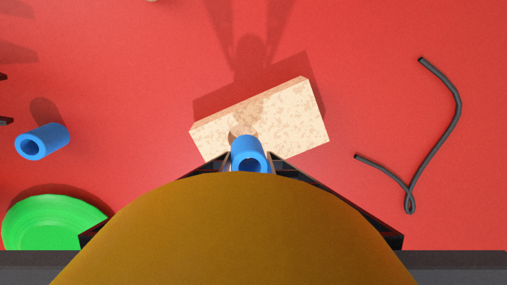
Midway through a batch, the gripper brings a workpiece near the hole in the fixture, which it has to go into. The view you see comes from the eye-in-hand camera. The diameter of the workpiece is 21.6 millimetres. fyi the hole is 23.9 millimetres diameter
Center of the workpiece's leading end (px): [246, 149]
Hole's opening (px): [243, 138]
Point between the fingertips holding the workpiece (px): [248, 156]
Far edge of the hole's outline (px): [243, 152]
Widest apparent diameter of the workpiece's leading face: 32 px
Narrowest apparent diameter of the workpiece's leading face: 29 px
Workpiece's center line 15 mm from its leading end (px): [248, 158]
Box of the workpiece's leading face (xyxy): [230, 134, 262, 164]
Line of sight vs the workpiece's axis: 21.5°
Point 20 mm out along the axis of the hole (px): [243, 147]
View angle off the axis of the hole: 19.2°
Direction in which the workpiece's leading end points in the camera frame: [-0.09, -0.33, 0.94]
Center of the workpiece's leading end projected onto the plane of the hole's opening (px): [245, 137]
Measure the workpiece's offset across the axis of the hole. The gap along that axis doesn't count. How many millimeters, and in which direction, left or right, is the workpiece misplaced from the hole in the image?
2 mm, right
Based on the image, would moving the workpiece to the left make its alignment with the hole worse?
No
